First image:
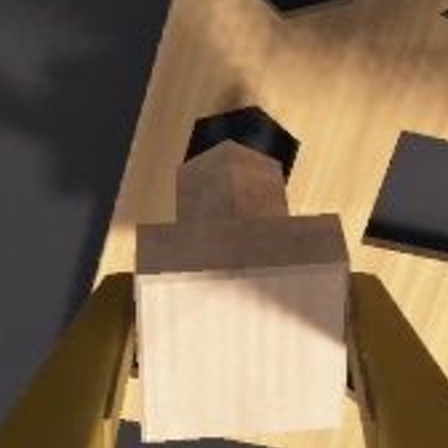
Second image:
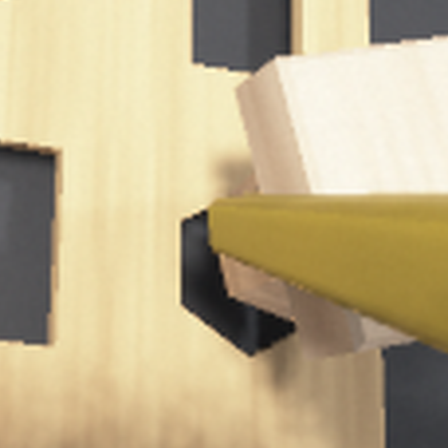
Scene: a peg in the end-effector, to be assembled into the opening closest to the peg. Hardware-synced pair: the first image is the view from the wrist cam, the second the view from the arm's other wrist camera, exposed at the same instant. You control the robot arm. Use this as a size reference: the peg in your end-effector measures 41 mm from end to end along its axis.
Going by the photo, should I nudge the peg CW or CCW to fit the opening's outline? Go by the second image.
Nudge it 15° CW.

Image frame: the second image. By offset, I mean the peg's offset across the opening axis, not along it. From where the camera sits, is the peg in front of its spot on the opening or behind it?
behind

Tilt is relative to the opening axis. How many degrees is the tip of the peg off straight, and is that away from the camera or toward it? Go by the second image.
3°, away from the camera

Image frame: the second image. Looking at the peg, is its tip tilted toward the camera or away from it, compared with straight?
away

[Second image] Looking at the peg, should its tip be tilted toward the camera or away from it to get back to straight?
toward

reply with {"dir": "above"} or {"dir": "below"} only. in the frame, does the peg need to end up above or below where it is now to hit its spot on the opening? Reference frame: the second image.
{"dir": "below"}

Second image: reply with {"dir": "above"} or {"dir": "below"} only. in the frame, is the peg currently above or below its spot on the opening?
{"dir": "above"}
